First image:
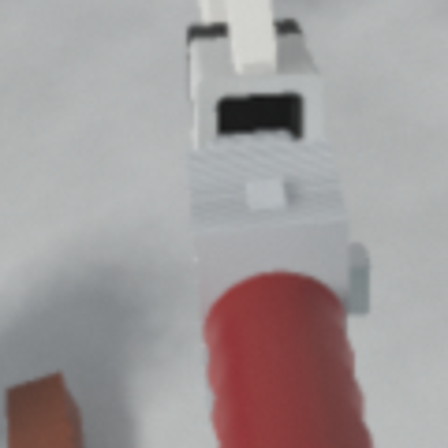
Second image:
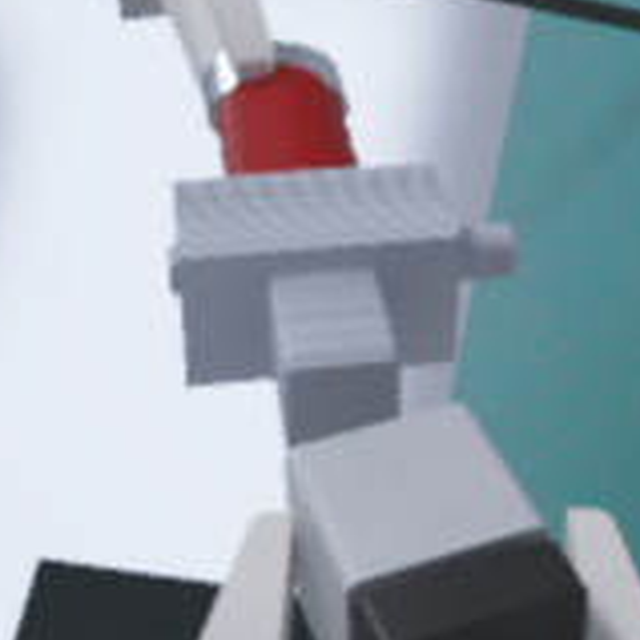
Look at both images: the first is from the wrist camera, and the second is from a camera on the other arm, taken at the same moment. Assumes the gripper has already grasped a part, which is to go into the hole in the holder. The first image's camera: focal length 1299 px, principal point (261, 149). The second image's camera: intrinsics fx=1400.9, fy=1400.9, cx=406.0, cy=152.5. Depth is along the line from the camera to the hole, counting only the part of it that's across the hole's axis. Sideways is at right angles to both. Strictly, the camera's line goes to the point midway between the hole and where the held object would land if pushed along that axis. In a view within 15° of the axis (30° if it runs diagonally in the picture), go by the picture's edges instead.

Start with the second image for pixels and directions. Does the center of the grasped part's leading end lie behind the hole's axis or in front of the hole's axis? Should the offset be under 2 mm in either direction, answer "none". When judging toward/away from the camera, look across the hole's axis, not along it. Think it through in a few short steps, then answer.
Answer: The second image: tip at (343, 409), hole at (380, 498)
The first image: tip at (250, 167), hole at (260, 134)
Let g be the gap along the axis, d the offset away from the second image's camera, and s the offset to the right in the second image
s ≈ 1.1 mm
In the second image it looks 10.2 mm out along the axis: 0.73 g - 0.68 d = 10.2
In the first image it looks 4.3 mm out along the axis: 0.41 g + 0.48 d + 0.77 s = 4.3
Solving: g = 11.5 mm, d = -2.6 mm
So: In front
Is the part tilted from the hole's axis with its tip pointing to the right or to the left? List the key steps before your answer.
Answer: Tip at (343, 409)
50 mm back along its center line: (292, 175)
If it were straight, that would be at (224, 189)
The difference has a component of 66.5 px to the right
At about 7.25 px/mm, that's 66.5 / 7.25 = 9.2 mm
Its back end leans asin(9.2 / 50) = 11° that way, so its tip points to the left
So: Left
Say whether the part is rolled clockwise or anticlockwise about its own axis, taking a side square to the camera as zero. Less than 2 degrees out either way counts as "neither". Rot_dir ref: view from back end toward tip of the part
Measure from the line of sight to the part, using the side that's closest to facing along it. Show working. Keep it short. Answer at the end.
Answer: Across its tip, its midline runs from (287, 414) to (398, 403)
Square to the camera, that would run from (288, 421) to (398, 396)
So it's rolled about 10° anticlockwise
So: Anticlockwise
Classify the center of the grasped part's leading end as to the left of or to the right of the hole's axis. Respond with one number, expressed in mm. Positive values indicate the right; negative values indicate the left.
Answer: 1.1
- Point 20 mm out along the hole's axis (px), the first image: (275, 190)
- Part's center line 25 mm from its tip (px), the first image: (267, 276)
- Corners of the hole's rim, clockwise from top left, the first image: (215, 96), (304, 91), (304, 172), (217, 177)
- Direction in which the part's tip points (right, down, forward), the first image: [-0.10, -0.58, 0.81]
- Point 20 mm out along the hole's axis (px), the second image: (319, 383)
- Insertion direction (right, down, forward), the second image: [0.36, 0.46, -0.81]
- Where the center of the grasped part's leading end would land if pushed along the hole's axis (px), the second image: (380, 477)
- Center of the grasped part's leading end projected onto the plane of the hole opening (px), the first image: (242, 136)
